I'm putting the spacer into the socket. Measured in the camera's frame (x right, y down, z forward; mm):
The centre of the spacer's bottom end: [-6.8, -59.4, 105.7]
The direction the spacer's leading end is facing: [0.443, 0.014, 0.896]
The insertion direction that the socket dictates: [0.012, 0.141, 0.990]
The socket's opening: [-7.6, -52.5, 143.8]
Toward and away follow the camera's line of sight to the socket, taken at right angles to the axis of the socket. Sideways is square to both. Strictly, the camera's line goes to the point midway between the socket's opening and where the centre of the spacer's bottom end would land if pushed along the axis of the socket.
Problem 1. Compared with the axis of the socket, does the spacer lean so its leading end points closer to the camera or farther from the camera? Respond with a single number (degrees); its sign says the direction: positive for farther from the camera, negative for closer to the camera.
4
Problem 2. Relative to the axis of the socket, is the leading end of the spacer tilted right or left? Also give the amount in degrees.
Right, 26°
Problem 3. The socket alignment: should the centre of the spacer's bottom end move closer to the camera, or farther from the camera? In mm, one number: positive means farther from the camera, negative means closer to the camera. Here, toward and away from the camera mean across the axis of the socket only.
-1
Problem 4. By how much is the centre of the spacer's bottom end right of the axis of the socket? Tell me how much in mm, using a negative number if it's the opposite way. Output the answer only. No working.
1
